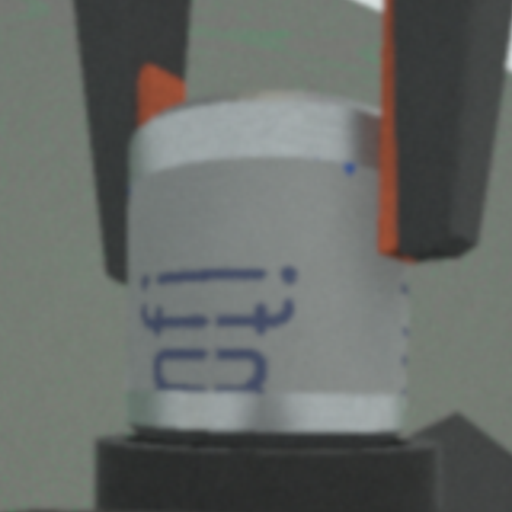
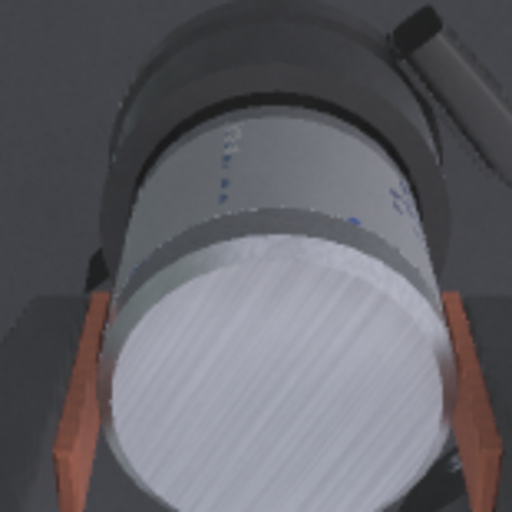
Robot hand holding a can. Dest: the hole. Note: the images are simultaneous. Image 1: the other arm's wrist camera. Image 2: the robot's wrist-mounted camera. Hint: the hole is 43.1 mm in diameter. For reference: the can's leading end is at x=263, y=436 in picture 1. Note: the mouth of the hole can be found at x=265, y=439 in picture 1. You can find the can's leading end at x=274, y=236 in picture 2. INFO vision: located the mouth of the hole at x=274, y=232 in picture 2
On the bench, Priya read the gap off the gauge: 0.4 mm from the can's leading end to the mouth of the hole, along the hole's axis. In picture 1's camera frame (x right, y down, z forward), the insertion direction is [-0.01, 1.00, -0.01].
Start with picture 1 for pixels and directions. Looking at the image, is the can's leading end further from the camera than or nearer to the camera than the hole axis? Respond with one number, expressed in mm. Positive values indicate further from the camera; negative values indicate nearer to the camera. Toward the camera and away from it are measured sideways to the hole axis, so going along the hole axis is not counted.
-0.4
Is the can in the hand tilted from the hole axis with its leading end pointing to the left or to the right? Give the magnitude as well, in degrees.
left, 1 degree
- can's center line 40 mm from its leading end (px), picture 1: x=268, y=172
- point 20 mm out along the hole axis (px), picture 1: x=266, y=307
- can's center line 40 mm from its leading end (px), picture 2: x=276, y=384
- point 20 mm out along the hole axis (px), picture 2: x=274, y=297
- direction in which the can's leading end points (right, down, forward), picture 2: [0.00, -0.45, 0.89]
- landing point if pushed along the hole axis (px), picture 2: x=274, y=235
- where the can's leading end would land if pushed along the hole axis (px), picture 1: x=263, y=439
